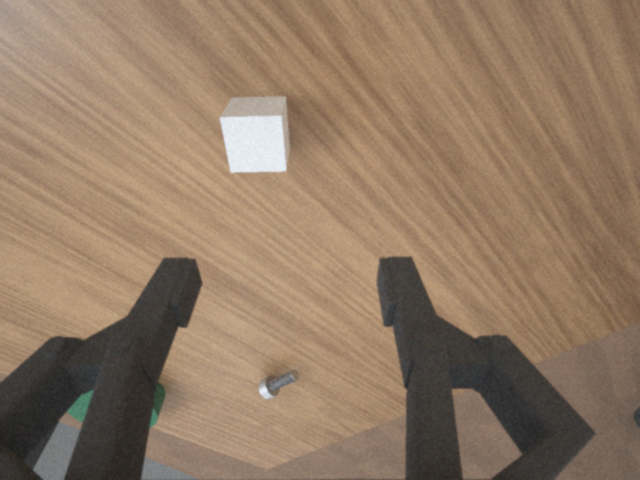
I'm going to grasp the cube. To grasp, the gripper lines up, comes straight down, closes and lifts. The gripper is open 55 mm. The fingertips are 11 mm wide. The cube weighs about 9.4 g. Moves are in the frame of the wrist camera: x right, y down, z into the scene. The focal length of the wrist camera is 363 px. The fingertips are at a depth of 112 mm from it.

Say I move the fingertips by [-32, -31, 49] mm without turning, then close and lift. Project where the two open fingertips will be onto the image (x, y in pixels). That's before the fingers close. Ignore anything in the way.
[164, 190] and [287, 190]

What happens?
The fingers miss it, and close on air.

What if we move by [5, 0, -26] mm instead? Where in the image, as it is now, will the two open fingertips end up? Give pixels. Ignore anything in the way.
[183, 279] and [414, 278]

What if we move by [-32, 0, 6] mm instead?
[106, 268] and [275, 268]

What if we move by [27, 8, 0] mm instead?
[286, 294] and [464, 294]

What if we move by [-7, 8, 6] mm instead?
[185, 294] and [354, 293]

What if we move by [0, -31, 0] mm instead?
[198, 168] and [376, 167]

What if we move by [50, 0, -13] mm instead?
[368, 274] and [570, 273]
